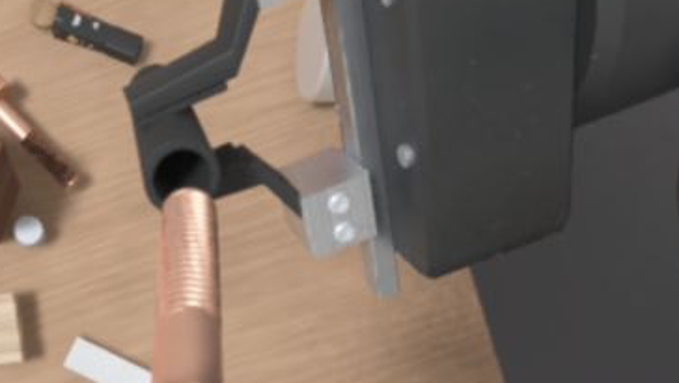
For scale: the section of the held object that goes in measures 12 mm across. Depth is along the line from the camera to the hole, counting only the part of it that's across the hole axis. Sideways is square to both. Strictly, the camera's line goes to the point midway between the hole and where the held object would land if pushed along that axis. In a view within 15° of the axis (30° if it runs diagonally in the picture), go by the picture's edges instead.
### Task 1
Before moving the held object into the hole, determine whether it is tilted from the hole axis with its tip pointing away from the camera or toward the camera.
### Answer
Toward

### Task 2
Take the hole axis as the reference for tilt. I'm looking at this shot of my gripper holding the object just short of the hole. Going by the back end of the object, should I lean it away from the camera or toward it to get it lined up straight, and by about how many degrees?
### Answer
Toward the camera, 7.2°

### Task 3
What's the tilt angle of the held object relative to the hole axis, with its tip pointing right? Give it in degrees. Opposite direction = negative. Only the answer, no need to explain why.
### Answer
9.4

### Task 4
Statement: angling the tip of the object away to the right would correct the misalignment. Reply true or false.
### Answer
false

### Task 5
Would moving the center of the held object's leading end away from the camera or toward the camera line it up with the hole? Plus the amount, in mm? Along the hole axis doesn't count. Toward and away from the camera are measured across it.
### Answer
Toward, 5.6 mm

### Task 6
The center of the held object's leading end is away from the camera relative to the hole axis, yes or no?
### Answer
Yes
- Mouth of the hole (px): (181, 178)
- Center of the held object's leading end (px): (189, 212)
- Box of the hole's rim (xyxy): [152, 148, 211, 207]
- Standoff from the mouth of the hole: 4.8 mm
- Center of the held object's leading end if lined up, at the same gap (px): (184, 186)
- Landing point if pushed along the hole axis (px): (186, 204)
